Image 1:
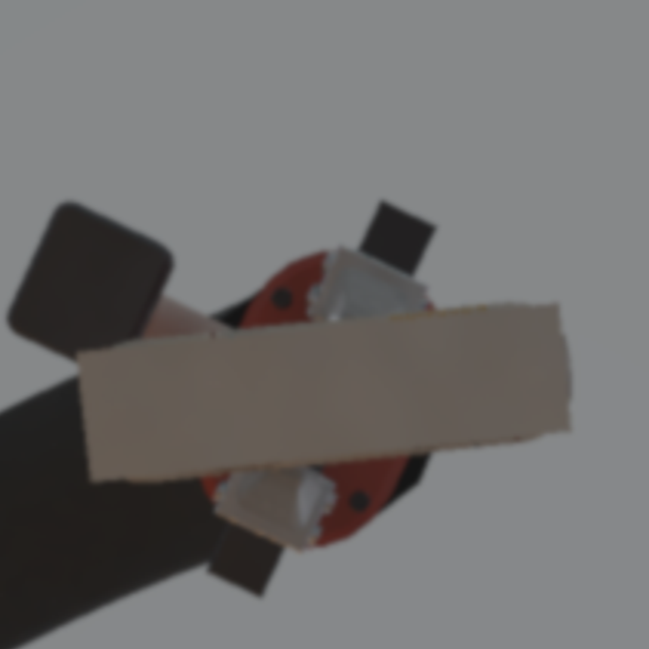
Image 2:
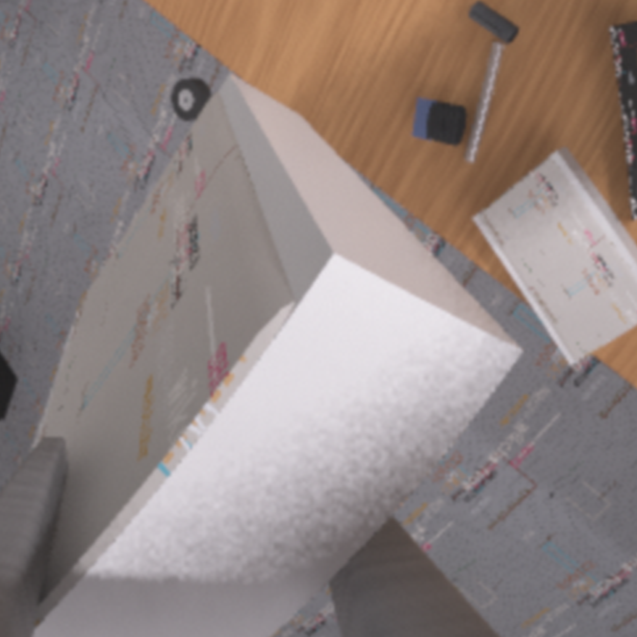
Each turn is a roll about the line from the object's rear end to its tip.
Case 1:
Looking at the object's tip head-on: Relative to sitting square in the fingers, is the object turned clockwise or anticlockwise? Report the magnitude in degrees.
Anticlockwise, 31°

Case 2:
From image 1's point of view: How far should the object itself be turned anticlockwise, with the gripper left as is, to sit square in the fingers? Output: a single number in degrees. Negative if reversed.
-31

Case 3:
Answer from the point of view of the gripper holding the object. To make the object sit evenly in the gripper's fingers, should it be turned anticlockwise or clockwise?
Anticlockwise

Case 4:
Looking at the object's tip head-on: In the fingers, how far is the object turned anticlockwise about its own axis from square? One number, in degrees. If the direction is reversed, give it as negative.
+31
